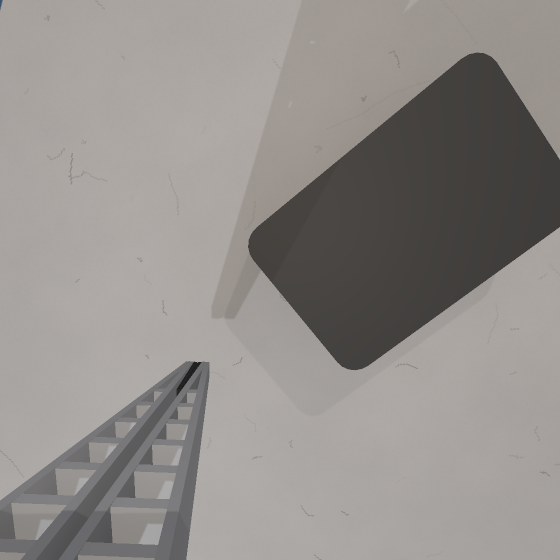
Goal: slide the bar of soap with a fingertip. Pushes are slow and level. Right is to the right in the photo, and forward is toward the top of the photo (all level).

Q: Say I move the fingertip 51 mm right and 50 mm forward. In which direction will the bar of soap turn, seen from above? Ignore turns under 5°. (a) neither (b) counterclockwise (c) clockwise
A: c

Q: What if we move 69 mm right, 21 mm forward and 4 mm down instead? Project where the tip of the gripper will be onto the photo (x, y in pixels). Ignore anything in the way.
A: (382, 311)

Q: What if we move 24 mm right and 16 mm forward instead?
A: (262, 328)

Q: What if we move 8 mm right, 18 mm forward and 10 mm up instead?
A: (211, 330)
